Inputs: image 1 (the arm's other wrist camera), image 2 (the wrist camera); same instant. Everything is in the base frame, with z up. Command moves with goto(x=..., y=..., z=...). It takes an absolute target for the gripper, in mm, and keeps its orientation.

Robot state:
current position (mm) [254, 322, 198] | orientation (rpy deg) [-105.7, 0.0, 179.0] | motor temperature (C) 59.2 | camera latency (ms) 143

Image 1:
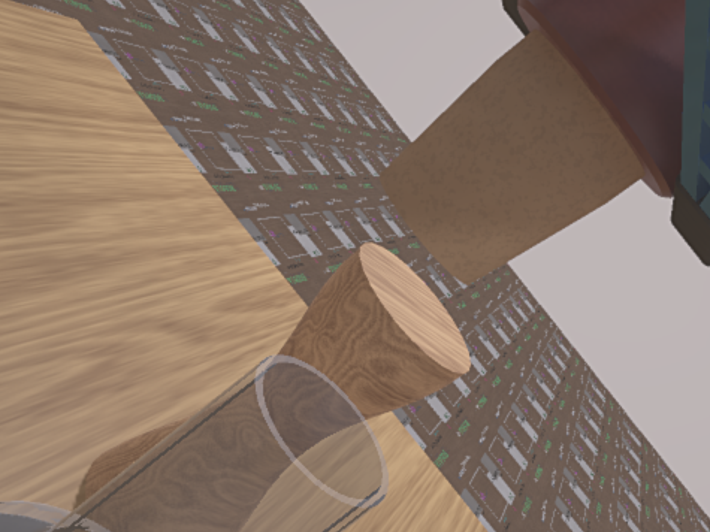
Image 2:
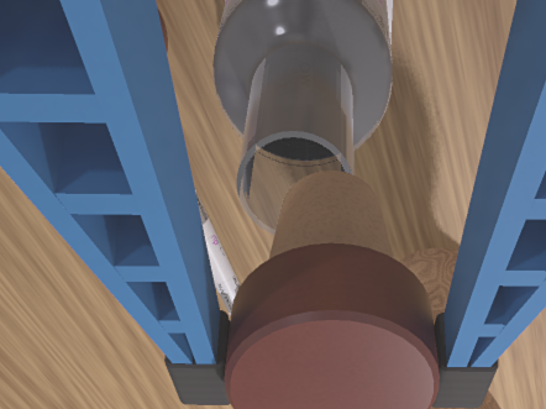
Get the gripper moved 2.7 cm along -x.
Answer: goto(x=227, y=322, z=198)
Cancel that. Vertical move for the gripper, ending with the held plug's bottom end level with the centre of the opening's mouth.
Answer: goto(x=254, y=322, z=163)
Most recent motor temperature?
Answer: 59.2 C
